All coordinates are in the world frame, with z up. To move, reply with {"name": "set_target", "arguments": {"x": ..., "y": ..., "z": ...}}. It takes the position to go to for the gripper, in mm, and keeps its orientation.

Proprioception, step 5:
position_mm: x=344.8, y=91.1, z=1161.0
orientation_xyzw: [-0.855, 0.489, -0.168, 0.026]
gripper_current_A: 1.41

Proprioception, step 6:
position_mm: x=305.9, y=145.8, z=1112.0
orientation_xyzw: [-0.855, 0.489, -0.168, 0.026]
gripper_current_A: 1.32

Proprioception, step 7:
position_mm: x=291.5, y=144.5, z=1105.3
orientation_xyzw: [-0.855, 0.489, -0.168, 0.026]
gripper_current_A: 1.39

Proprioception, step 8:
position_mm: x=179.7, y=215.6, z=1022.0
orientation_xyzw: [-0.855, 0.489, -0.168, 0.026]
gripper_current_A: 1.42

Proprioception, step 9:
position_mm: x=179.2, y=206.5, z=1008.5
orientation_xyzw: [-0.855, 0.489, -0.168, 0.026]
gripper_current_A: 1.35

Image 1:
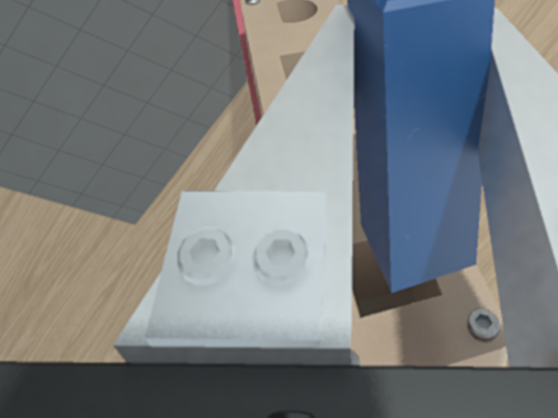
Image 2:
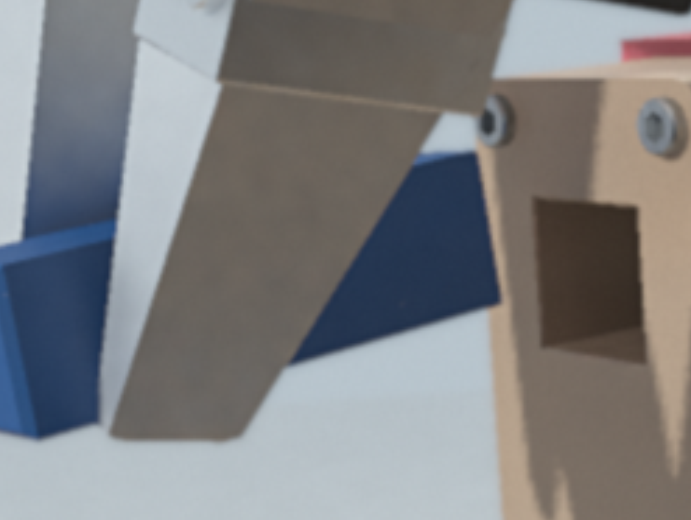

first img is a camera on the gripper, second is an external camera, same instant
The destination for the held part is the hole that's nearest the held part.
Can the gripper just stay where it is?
{"name": "set_target", "arguments": {"x": 179.2, "y": 206.5, "z": 1008.5}}

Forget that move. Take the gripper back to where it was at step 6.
{"name": "set_target", "arguments": {"x": 305.9, "y": 145.8, "z": 1112.0}}
